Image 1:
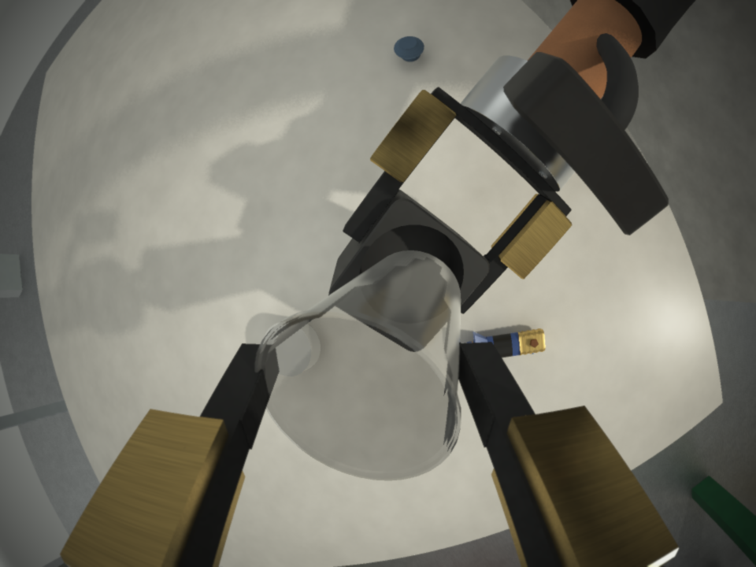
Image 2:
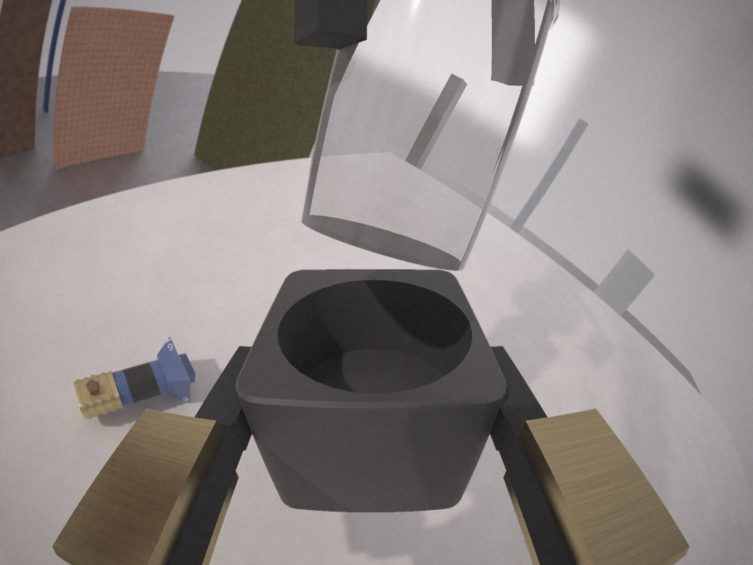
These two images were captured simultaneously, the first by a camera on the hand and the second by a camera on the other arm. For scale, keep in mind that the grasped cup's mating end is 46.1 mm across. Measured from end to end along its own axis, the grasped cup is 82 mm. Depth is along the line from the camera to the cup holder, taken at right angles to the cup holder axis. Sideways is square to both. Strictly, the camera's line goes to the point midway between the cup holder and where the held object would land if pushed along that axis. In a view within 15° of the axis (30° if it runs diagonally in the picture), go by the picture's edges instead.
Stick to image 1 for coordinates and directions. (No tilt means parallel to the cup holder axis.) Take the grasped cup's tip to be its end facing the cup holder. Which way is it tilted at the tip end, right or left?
right

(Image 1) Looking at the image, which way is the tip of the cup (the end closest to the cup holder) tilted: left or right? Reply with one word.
right

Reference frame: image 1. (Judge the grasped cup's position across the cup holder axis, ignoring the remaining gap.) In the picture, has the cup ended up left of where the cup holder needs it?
Yes

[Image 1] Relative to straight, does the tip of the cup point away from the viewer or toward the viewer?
away

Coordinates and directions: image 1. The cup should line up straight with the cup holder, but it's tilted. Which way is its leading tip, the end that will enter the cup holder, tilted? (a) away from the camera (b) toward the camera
a

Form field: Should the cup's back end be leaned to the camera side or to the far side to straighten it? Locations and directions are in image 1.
The back end should be leaned 7° to the far side.
